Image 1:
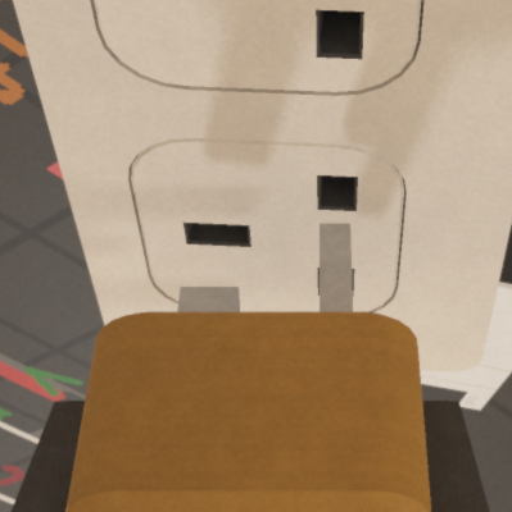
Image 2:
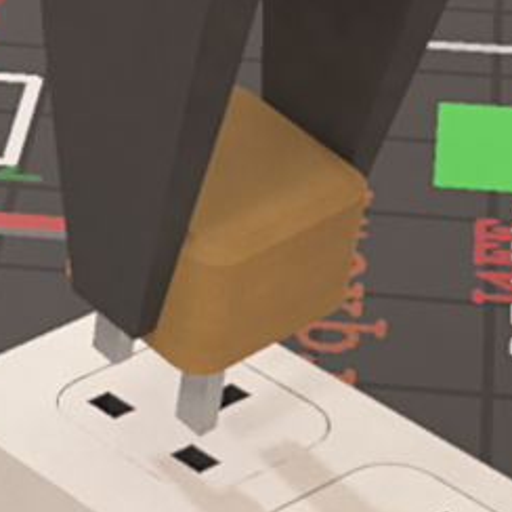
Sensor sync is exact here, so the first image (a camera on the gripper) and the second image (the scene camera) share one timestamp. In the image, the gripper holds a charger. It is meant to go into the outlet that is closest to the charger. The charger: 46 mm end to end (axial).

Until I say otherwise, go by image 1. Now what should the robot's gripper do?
Swing the charger's back end 2 degrees left and 10 degrees away from the camera, pivoting on its tip. Then push it straight in.

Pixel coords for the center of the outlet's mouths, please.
(270, 237)

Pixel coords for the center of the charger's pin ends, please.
(265, 294)

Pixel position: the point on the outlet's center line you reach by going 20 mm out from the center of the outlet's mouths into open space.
(257, 360)

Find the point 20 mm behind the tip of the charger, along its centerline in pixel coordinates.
(260, 411)

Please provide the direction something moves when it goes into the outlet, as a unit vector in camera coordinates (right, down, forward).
[0.06, -0.80, 0.60]

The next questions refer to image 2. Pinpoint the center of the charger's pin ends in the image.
(193, 367)

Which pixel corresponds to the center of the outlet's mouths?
(192, 412)

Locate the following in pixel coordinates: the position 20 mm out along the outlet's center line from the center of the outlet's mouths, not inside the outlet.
(196, 316)

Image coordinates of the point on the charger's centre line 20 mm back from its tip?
(206, 281)

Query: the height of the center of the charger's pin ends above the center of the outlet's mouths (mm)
9

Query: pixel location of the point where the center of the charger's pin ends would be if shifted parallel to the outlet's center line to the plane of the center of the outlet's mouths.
(191, 412)

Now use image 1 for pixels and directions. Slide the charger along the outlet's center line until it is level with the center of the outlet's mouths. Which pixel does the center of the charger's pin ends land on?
(270, 238)
